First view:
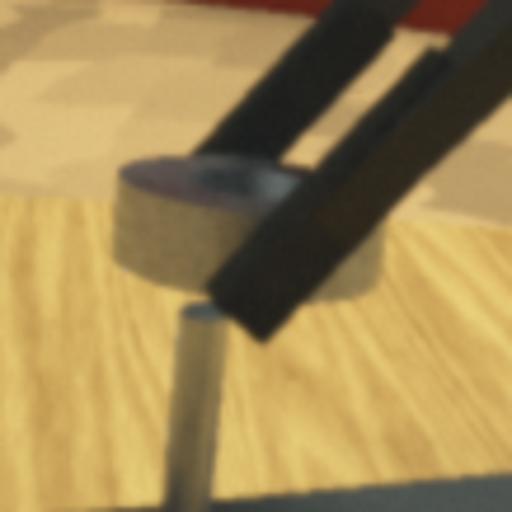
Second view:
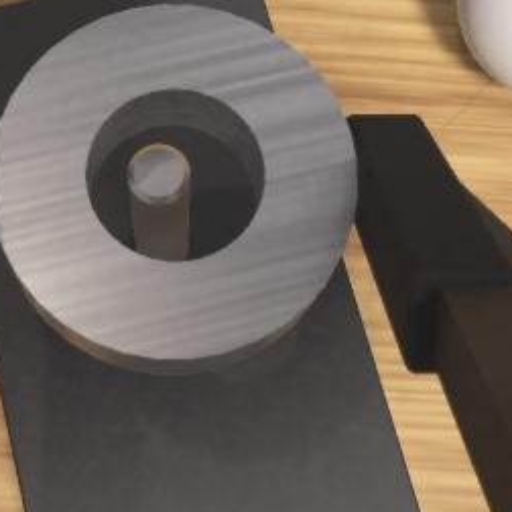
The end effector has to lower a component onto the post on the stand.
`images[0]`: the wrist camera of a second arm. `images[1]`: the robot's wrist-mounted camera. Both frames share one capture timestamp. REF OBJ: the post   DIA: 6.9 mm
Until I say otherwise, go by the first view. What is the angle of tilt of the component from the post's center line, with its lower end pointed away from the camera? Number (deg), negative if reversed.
-1.7

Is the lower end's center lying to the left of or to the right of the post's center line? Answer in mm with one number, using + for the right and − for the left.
4.6

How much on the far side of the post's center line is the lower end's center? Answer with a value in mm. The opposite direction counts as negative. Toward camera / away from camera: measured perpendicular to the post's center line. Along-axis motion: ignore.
2.5
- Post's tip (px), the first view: [204, 307]
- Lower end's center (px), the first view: [245, 266]
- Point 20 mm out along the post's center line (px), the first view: [219, 155]
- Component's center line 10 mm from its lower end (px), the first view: [253, 190]
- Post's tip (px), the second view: [158, 172]
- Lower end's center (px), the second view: [172, 203]
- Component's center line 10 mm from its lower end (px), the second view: [175, 176]
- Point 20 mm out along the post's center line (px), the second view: [156, 107]
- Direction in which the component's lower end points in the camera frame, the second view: [-0.07, 0.33, 0.94]
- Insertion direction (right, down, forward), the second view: [-0.05, 0.34, 0.94]
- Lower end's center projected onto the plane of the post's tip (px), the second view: [172, 217]
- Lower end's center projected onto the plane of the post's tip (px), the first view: [241, 305]

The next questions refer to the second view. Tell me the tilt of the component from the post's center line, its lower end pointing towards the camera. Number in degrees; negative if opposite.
-0.6
